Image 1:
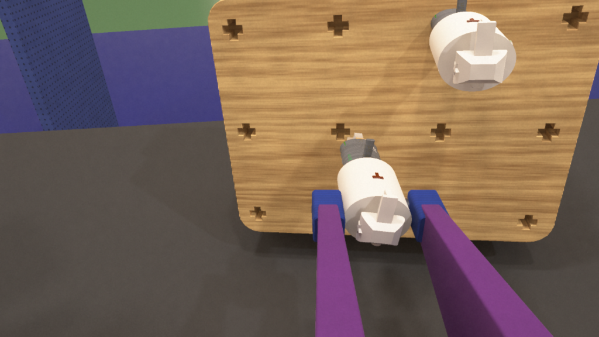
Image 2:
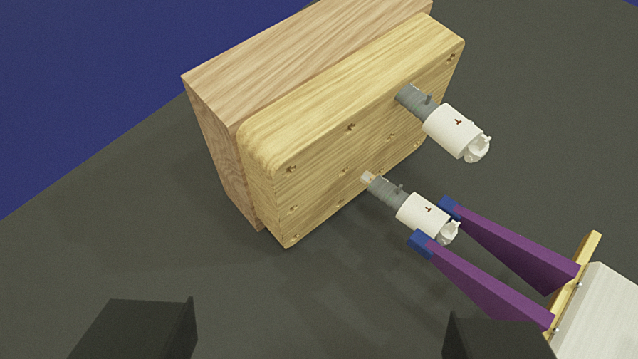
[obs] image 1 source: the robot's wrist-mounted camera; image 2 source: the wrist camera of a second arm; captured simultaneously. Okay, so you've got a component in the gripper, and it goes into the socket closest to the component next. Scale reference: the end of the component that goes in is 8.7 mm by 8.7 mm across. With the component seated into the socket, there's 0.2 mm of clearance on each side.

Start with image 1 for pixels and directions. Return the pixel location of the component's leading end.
(356, 141)

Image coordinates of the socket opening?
(340, 132)

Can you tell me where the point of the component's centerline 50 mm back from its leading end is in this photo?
(371, 199)

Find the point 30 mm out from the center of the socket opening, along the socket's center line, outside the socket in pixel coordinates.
(335, 162)

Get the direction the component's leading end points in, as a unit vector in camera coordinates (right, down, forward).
[0.00, -0.48, 0.88]

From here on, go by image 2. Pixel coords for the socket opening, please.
(343, 171)

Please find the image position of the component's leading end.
(363, 175)

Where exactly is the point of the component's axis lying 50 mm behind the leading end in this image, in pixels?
(423, 217)

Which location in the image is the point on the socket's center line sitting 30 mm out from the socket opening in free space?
(373, 200)

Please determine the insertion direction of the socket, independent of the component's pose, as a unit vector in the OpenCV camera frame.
[-0.65, -0.67, 0.37]

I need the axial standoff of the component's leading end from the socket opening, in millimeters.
11.4 mm

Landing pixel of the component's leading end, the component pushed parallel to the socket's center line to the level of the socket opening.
(352, 164)

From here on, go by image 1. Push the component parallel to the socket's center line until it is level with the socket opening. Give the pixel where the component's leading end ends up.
(357, 130)

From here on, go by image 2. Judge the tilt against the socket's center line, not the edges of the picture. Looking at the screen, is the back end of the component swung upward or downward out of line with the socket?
upward

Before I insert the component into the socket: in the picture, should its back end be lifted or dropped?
Dropped

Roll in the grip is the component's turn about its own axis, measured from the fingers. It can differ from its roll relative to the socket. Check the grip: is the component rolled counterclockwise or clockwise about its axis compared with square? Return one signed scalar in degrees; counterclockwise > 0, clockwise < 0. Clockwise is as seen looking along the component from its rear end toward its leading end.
-7

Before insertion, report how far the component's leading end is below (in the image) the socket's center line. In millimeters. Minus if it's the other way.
-7.7

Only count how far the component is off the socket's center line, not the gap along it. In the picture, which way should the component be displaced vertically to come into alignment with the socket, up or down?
Down

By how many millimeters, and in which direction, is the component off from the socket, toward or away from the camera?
2.6 mm away from the camera

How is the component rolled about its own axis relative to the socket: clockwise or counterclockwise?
clockwise

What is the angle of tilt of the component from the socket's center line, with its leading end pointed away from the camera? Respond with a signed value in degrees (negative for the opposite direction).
-2
